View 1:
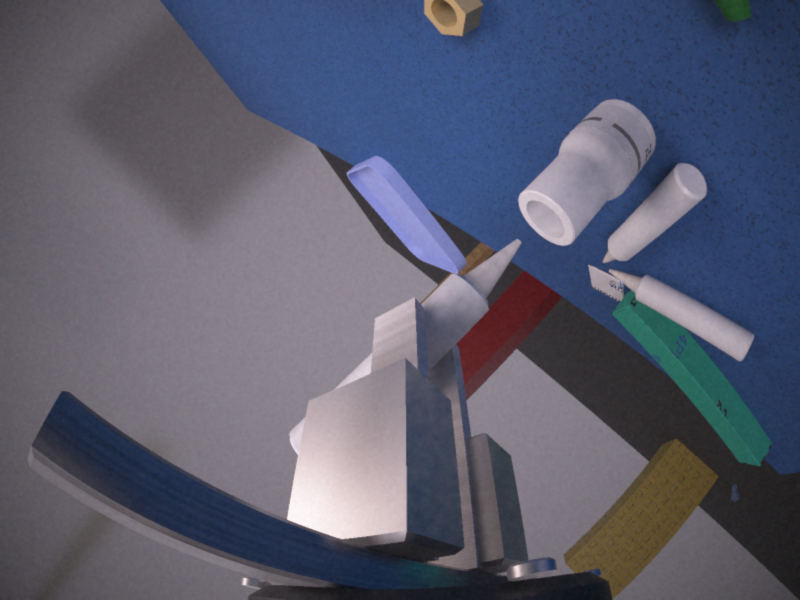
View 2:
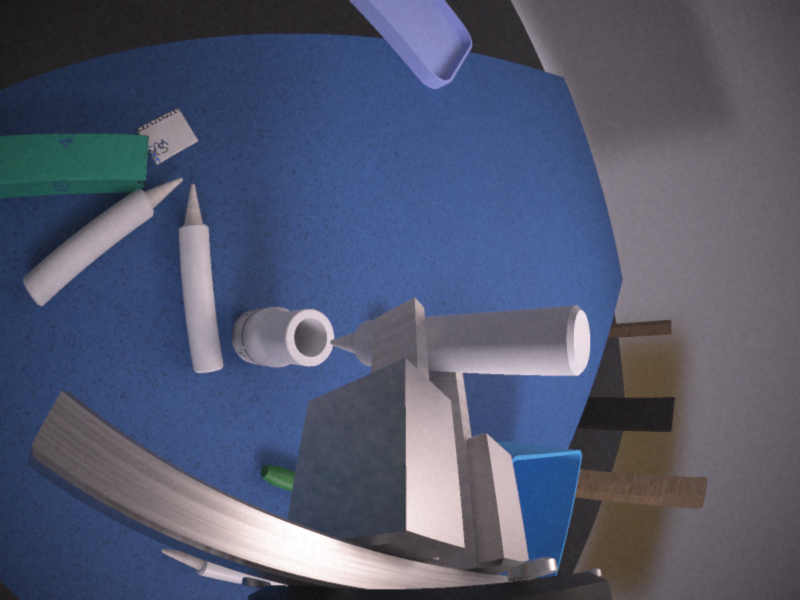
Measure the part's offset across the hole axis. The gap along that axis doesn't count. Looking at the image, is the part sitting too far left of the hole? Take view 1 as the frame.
Yes
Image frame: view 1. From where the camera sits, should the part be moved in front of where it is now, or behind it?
behind
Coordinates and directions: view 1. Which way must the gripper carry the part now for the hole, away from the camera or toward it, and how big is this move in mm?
Away from the camera, 1.6 mm.
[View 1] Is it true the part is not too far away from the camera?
Yes
